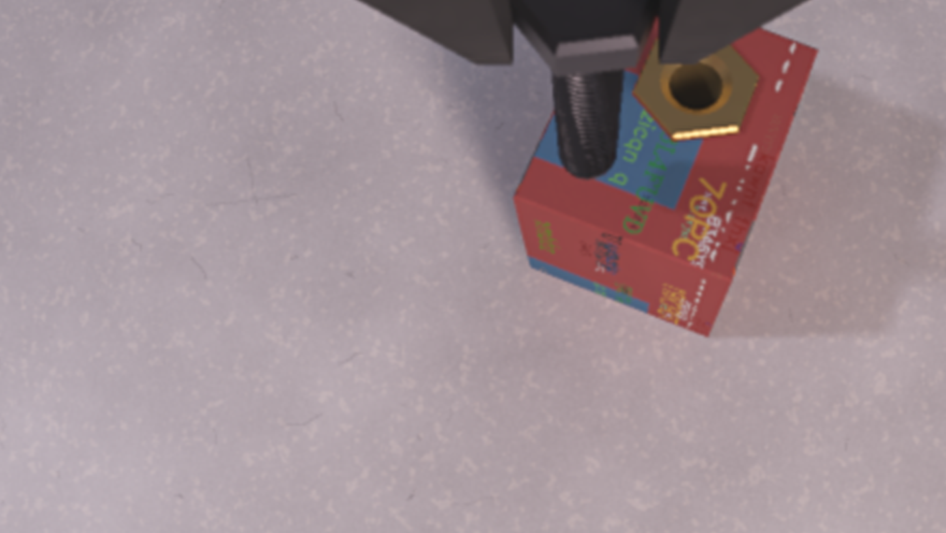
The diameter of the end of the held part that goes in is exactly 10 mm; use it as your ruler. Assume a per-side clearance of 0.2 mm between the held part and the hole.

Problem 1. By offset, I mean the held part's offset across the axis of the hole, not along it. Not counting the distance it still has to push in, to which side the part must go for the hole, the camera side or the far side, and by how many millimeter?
To the far side, 22.7 mm.
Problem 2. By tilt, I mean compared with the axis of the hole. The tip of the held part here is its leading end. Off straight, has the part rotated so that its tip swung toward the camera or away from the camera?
Away from the camera
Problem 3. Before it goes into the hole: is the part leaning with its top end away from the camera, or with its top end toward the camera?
toward
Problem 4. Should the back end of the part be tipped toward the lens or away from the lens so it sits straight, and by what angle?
Away from the lens, 6°
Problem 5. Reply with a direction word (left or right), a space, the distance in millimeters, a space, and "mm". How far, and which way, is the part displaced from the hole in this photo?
left 18.3 mm
